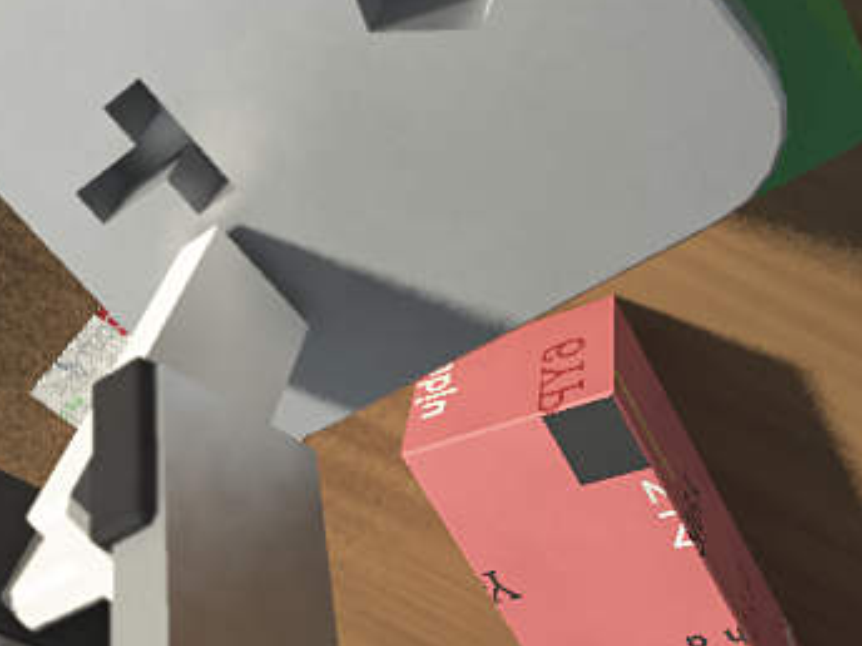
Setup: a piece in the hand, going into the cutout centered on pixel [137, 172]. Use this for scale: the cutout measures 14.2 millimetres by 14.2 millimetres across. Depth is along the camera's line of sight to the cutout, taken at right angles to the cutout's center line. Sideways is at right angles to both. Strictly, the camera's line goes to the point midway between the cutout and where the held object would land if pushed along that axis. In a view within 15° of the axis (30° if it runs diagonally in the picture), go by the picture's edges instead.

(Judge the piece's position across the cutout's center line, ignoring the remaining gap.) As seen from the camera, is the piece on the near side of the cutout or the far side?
far

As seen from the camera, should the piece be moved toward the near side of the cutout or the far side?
near

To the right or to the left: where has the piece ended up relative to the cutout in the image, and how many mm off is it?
To the right, 13.4 mm

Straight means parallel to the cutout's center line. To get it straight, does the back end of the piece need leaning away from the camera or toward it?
Toward the camera

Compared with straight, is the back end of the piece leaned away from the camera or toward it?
Away from the camera
